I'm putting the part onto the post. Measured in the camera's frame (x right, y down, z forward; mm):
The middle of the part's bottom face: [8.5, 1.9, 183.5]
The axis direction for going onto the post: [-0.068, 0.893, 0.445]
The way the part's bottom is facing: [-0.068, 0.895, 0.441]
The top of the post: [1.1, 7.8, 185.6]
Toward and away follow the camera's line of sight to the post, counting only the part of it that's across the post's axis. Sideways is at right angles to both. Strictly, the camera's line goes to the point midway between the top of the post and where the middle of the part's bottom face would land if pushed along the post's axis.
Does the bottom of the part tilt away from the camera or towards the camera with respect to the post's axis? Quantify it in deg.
0°

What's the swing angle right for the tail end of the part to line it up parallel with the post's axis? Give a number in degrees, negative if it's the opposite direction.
0

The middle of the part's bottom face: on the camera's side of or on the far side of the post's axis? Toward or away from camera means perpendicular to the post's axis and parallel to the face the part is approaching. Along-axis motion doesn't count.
far side

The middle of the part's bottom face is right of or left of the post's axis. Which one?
right
